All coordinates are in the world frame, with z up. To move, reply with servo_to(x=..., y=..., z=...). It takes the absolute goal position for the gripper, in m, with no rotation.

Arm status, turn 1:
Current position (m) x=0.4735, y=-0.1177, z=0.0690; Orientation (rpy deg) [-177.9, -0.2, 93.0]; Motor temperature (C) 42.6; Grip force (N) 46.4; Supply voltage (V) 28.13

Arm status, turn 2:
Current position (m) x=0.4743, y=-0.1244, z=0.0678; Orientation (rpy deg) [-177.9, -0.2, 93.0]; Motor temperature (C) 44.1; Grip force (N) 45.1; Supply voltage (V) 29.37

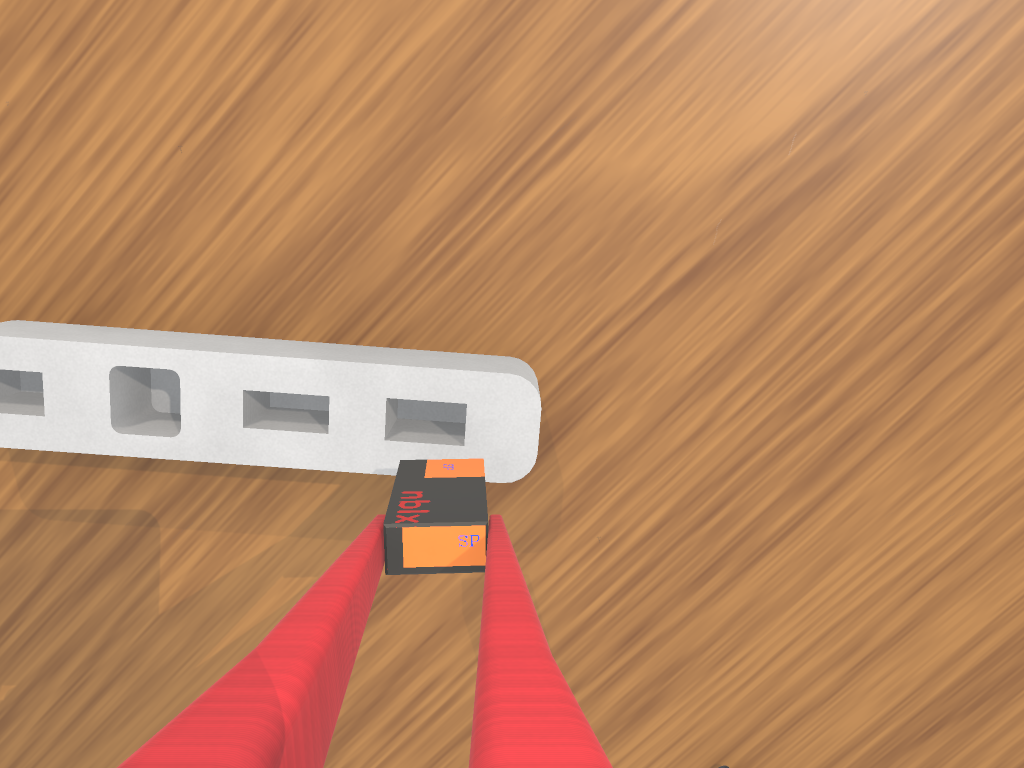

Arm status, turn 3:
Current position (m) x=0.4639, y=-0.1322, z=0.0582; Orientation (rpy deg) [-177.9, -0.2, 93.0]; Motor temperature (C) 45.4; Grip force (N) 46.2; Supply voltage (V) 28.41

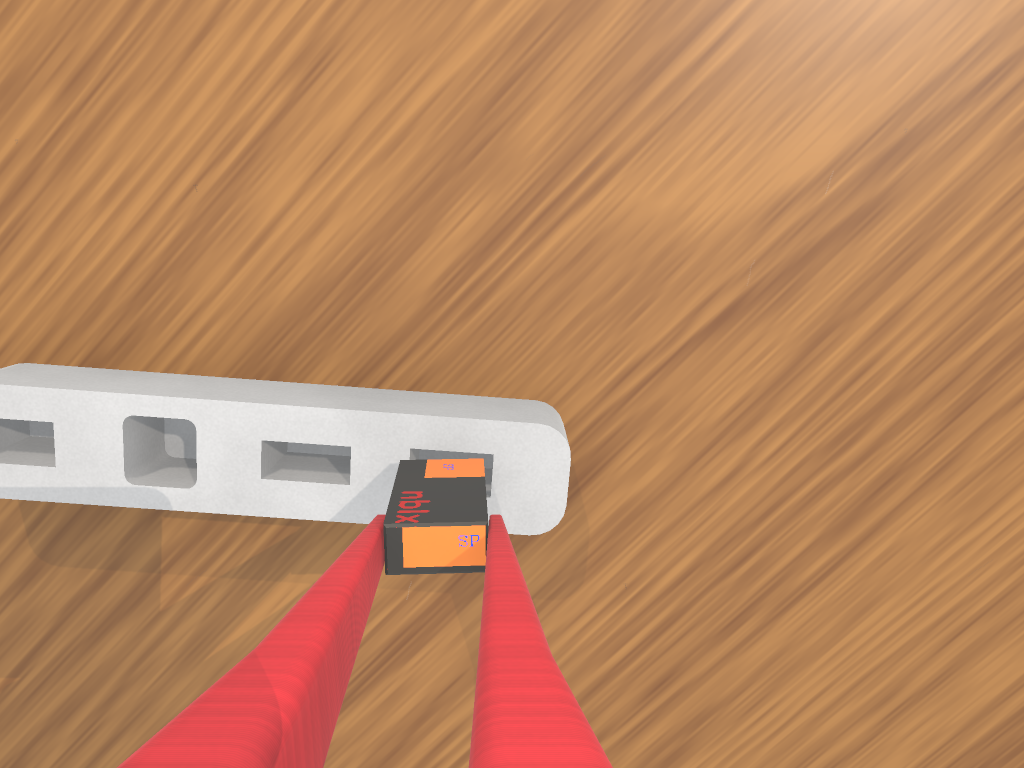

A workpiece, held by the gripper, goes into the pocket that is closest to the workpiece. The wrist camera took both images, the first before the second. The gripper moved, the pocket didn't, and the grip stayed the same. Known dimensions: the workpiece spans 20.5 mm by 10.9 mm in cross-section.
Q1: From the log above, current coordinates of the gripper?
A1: x=0.4639, y=-0.1322, z=0.0582
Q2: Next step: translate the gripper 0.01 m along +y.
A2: servo_to(x=0.4639, y=-0.1222, z=0.0582)
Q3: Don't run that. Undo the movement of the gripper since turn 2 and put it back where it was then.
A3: servo_to(x=0.4743, y=-0.1244, z=0.0678)
